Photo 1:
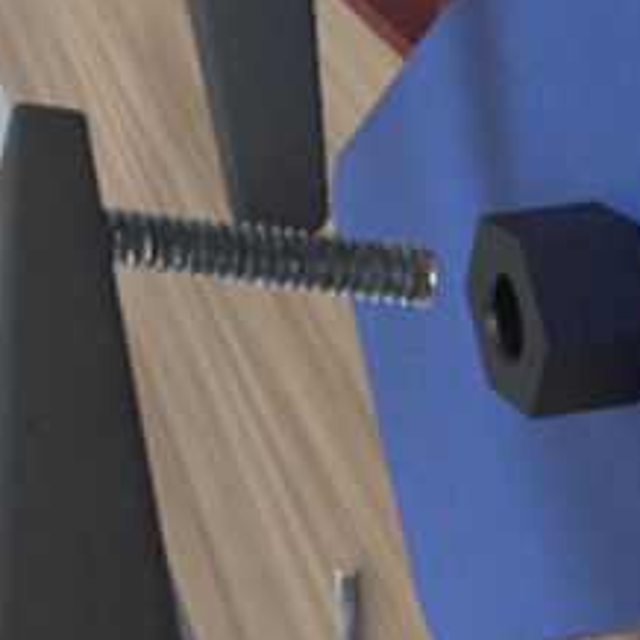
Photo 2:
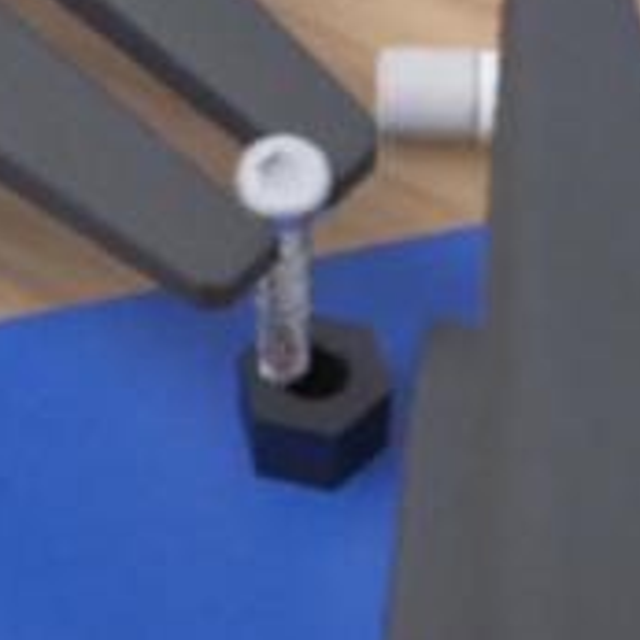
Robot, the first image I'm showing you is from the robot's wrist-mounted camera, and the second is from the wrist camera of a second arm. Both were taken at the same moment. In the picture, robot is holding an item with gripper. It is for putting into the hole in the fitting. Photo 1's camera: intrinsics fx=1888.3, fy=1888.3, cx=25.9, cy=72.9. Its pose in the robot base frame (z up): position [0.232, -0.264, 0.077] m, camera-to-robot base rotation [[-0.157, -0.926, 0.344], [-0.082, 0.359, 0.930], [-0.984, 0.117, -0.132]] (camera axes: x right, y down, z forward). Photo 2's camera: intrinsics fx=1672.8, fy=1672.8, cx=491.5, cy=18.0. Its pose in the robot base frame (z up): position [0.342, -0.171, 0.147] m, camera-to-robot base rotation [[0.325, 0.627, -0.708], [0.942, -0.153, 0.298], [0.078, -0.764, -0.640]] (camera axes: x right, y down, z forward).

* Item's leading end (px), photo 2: (282, 360)
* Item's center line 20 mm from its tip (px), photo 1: (119, 237)
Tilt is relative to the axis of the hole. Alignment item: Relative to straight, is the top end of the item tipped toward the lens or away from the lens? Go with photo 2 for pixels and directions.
The top end is tipped 14.8° toward the lens.
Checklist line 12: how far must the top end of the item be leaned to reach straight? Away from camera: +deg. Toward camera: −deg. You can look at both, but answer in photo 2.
14.8°
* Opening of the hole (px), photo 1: (503, 316)
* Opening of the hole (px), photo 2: (314, 370)
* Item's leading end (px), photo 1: (429, 277)
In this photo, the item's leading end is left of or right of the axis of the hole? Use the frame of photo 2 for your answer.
Left
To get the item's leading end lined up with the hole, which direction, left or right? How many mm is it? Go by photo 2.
Right, 3 mm
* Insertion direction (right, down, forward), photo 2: [-0.08, 0.76, 0.64]
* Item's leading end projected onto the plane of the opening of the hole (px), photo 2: (283, 401)
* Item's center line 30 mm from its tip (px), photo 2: (282, 176)
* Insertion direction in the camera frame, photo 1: [0.98, -0.12, 0.13]
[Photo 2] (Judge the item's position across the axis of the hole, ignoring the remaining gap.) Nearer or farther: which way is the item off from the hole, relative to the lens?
Nearer
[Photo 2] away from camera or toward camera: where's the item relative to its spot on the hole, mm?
toward camera, 3 mm
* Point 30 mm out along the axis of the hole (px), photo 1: (48, 380)
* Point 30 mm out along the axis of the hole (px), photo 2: (319, 113)
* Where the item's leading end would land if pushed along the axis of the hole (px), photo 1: (510, 266)
